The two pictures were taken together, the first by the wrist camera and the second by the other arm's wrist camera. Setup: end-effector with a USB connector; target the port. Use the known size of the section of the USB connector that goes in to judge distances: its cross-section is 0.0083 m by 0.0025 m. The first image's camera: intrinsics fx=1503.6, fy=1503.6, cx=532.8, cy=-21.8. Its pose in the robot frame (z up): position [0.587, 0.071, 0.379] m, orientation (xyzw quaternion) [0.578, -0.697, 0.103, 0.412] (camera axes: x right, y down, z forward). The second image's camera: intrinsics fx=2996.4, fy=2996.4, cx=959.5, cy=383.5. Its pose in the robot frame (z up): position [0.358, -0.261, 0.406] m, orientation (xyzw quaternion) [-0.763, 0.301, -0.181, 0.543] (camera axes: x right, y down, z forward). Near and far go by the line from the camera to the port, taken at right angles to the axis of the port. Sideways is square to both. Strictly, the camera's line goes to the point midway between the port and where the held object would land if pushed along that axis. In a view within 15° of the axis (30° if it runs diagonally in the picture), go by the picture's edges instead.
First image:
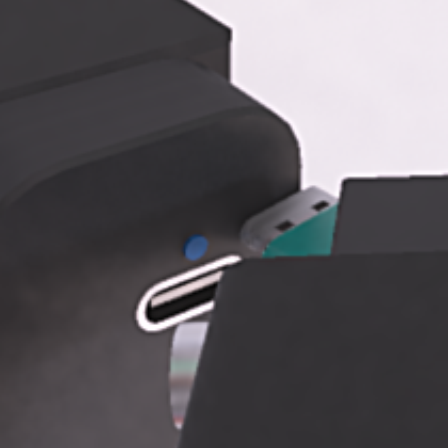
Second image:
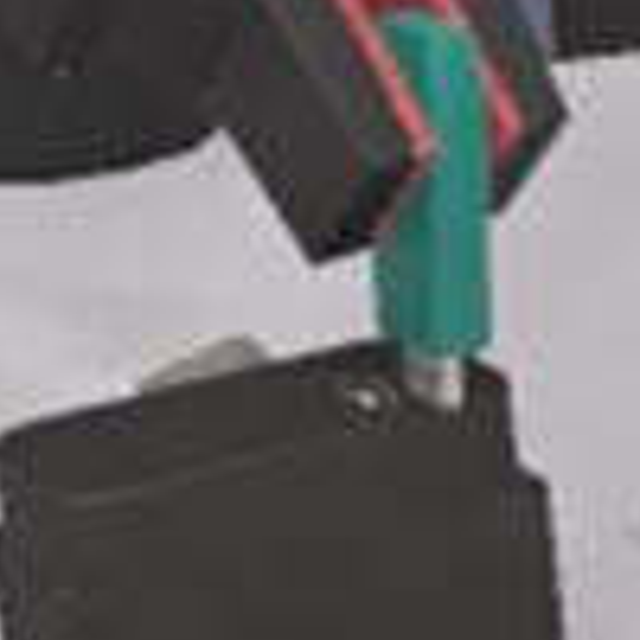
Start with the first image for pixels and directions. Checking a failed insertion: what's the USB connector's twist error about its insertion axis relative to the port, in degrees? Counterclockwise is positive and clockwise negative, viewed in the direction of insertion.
8°
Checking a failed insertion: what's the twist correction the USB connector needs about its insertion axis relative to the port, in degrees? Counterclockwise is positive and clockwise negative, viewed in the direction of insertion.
-8°
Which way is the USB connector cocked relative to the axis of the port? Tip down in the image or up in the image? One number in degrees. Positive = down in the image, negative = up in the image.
4
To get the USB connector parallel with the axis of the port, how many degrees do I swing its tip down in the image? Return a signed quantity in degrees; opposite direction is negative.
-4
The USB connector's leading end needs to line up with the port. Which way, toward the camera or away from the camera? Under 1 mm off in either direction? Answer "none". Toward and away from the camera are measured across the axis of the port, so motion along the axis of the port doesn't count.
Toward
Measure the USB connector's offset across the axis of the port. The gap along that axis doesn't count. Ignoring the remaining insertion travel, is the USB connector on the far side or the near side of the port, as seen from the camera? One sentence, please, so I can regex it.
It is on the far side.
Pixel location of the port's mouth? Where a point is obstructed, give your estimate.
(193, 292)
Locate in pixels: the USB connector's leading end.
(280, 214)
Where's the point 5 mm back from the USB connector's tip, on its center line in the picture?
(317, 236)
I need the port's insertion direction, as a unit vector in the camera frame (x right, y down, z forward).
[-0.69, -0.33, 0.64]
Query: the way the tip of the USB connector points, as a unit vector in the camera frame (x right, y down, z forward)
[-0.71, -0.25, 0.65]
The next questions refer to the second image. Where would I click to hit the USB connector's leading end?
(434, 398)
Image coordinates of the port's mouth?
(367, 391)
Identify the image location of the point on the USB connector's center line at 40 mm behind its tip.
(424, 43)
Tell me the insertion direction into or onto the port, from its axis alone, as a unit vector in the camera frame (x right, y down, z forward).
[0.05, 0.94, 0.35]
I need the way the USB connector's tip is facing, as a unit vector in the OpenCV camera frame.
[-0.03, 0.95, 0.32]
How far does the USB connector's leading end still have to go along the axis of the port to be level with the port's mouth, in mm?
0.3 mm
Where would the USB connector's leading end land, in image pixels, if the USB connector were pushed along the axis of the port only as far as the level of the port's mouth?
(434, 400)
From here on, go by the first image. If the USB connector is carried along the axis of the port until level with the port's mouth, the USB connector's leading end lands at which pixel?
(277, 212)
